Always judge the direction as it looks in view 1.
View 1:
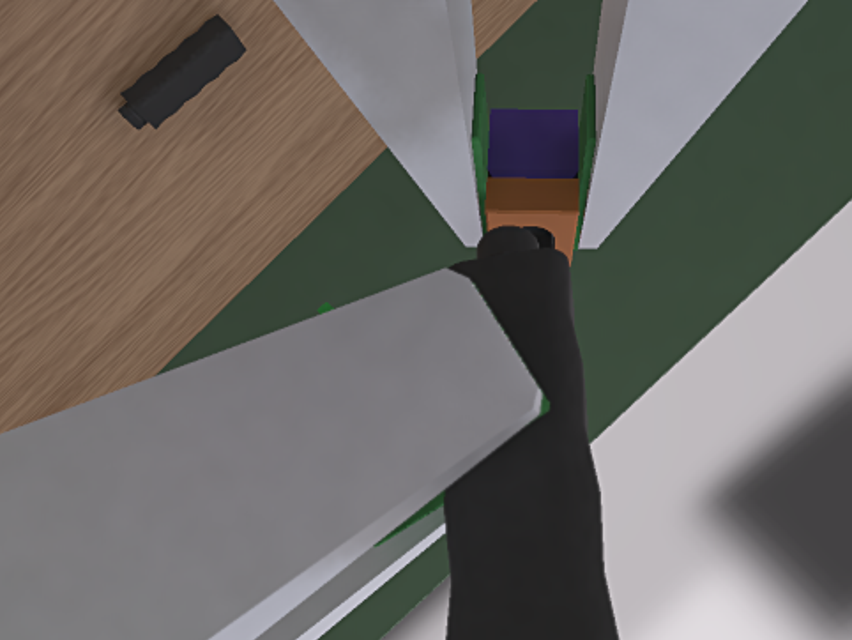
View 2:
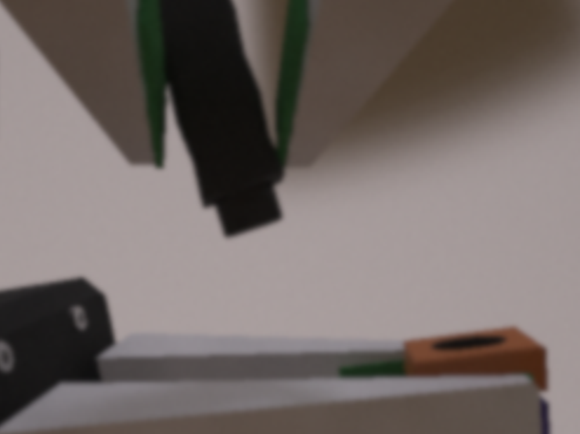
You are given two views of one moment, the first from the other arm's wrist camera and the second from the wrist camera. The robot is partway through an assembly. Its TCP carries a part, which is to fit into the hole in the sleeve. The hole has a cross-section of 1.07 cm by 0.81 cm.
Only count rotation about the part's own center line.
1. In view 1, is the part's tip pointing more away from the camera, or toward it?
away
